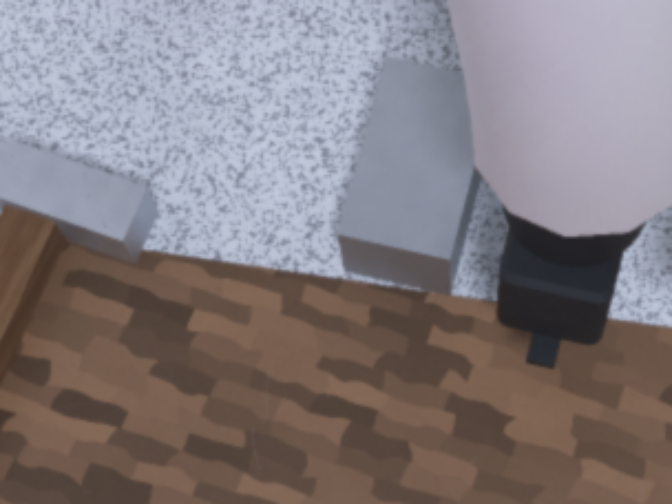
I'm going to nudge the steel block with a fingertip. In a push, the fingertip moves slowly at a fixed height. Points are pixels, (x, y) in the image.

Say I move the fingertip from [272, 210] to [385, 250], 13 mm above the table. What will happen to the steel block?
It slides, and turns counterclockwise by about 25° (seen from above).
